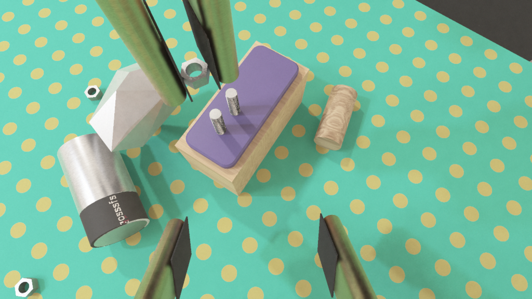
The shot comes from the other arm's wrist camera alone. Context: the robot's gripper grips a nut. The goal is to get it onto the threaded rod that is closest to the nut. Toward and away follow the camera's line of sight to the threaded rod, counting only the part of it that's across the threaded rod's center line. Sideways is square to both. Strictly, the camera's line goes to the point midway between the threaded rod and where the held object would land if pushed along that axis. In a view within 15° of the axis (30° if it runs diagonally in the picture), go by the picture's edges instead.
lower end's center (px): (197, 77)
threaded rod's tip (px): (215, 113)
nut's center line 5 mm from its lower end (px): (194, 69)
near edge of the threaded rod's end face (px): (217, 119)
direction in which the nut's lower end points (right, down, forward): [0.02, 0.36, 0.93]
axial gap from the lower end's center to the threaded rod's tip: 0.0307 m
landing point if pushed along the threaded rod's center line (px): (210, 112)
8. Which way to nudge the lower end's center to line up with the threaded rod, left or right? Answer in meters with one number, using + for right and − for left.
+0.0019
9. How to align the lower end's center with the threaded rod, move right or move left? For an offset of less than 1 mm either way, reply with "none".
right
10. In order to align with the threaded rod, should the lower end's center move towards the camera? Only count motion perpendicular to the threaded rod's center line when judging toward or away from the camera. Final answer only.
yes
